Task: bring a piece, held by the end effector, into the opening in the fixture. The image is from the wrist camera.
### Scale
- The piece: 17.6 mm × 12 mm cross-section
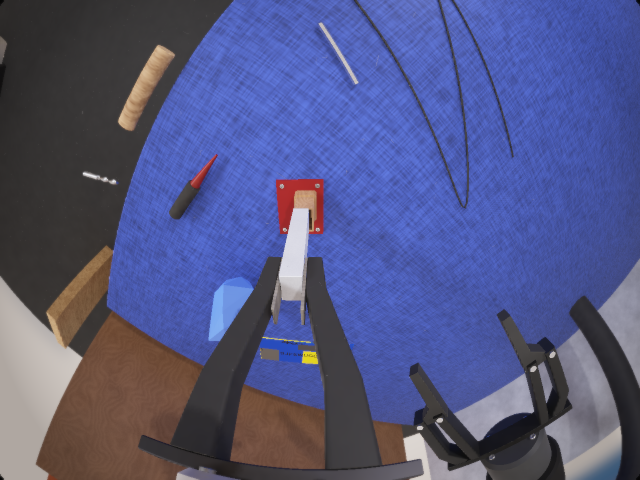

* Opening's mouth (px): (303, 219)
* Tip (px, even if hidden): (301, 218)
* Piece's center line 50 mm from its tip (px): (296, 254)
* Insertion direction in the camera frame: [0.00, -0.52, 0.85]
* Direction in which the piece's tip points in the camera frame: [0.00, -0.52, 0.85]
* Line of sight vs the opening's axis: 27°
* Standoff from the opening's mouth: 0.21 cm
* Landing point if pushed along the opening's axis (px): (301, 217)
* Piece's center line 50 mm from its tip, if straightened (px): (296, 254)
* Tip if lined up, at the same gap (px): (303, 221)
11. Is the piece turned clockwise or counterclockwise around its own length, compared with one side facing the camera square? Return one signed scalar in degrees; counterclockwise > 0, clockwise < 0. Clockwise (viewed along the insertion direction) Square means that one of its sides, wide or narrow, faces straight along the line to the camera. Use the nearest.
+10
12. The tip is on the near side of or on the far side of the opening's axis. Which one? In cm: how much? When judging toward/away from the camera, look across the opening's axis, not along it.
Near side, 0.22 cm
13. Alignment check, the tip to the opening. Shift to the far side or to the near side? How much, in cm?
Far side, 0.22 cm
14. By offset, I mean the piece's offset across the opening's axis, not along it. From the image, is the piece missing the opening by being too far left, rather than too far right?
Yes
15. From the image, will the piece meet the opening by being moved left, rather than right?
No
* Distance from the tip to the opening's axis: 0.30 cm
